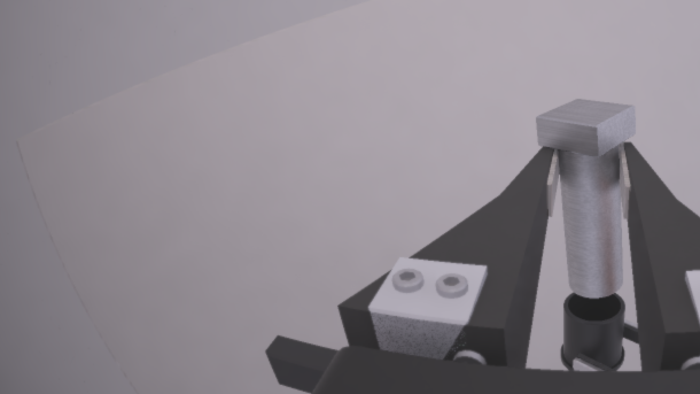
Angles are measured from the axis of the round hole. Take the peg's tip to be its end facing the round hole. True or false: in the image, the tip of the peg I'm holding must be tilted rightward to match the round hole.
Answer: False

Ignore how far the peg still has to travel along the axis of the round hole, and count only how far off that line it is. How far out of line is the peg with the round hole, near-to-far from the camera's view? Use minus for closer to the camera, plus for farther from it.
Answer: -8.7 mm

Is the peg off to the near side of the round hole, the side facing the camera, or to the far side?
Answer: near
